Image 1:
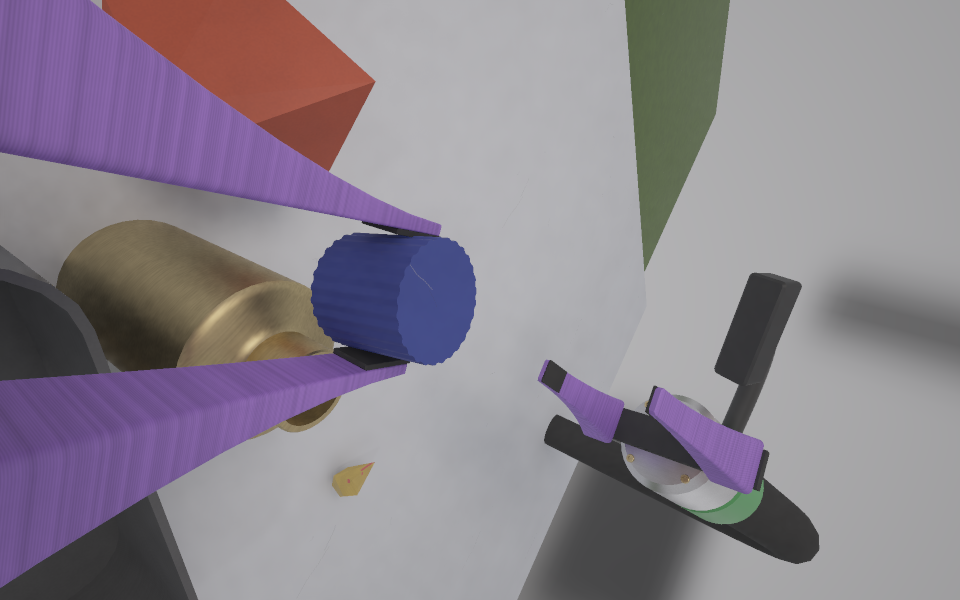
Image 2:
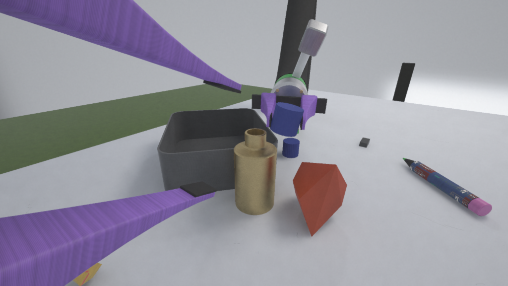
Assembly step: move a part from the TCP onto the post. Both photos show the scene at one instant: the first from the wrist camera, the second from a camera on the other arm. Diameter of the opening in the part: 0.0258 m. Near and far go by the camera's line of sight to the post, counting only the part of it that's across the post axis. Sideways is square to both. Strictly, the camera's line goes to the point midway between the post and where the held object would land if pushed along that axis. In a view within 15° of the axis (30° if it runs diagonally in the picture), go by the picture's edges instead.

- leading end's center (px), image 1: (358,289)
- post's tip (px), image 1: (313,391)
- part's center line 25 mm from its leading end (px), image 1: (429,300)
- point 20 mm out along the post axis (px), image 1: (362,422)
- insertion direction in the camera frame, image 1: [-0.82, -0.31, 0.48]
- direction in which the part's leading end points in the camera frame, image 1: [-0.84, -0.12, 0.54]
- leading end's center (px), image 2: (283,131)
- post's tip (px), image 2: (255,132)
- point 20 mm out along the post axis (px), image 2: (255,115)
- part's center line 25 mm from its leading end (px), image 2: (289,110)
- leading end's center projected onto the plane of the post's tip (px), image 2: (282,135)
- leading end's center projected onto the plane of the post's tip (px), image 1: (346,284)
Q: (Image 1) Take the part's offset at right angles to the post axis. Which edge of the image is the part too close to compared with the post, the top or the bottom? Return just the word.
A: top
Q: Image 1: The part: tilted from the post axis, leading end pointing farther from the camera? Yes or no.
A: yes
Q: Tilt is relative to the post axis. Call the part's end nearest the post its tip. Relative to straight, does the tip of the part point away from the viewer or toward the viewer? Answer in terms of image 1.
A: away
